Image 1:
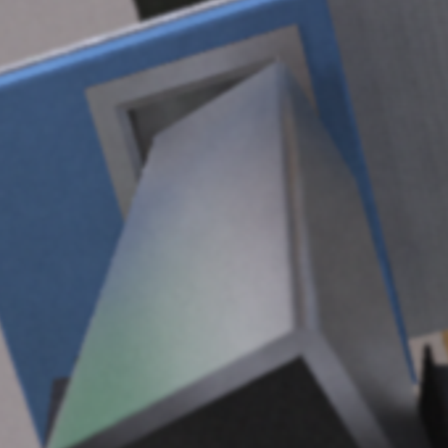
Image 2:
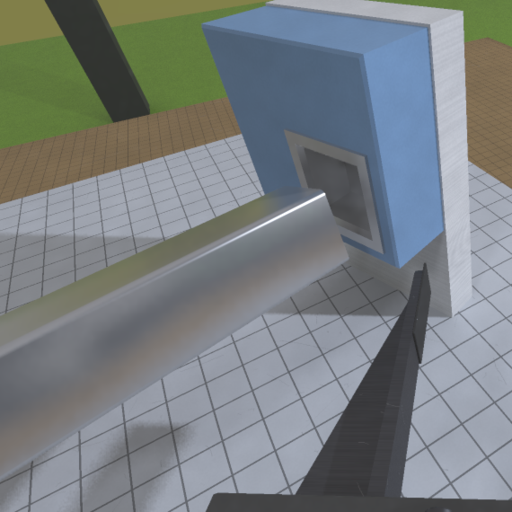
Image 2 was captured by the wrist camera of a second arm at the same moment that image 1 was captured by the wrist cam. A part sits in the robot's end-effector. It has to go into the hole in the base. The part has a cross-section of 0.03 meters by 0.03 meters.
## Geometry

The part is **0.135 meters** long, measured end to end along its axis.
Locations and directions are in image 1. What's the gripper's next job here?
Tilt the part's rear end 2.4° right and 4.2° up in the image, pivoting on its tip. Twist it 15.7° clockwise, as seen from its rear end. Shift the part 7 mm left and 2 mm down in the image. Then push it straight in.
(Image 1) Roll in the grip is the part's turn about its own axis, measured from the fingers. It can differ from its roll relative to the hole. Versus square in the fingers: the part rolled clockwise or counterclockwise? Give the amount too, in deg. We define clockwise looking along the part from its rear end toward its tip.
counterclockwise, 29.0°
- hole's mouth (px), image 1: (217, 161)
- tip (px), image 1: (254, 163)
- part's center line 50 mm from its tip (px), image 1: (253, 242)
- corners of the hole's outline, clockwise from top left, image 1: (125, 111), (271, 68), (307, 210), (166, 249)
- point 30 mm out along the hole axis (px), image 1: (219, 190)
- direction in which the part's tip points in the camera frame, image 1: [0.16, -0.39, 0.91]
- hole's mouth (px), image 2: (334, 193)
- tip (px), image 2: (315, 222)
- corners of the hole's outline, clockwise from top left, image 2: (299, 149), (354, 169), (368, 235), (318, 212)
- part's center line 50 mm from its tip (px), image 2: (192, 289)
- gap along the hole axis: 12 mm
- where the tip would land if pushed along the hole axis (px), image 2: (337, 207)
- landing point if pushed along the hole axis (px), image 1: (251, 153)
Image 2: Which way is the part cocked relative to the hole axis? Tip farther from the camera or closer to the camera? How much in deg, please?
closer, 0.5°
